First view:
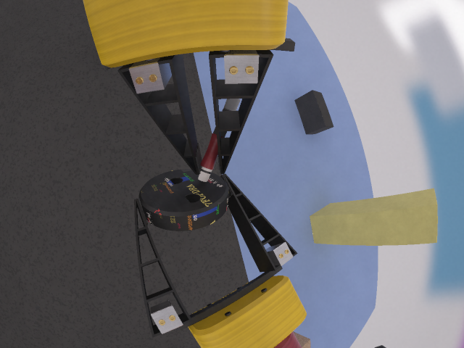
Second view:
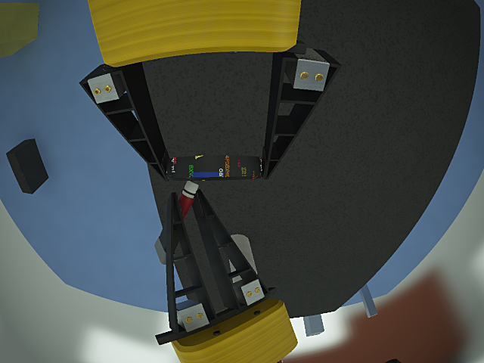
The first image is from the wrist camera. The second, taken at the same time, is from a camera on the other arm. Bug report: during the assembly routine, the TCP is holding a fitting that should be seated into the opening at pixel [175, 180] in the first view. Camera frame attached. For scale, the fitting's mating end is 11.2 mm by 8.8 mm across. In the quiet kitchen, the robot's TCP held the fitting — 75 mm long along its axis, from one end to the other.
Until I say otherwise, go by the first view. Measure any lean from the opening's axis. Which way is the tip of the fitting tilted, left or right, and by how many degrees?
Left, 25 degrees

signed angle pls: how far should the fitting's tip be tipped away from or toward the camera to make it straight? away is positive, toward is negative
+13°

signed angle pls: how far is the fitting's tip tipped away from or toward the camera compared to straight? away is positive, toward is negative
-13°

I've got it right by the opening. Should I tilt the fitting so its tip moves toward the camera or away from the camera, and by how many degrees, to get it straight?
Tip away from the camera, 13°

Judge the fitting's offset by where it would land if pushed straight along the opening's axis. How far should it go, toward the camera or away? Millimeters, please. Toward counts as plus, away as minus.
-7.4 mm

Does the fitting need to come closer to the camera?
No.

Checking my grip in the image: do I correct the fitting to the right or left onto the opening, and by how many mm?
Left, 23.3 mm

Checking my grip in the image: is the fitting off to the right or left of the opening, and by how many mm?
Right, 23.3 mm

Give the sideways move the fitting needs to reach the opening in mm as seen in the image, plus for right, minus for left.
-23.3 mm
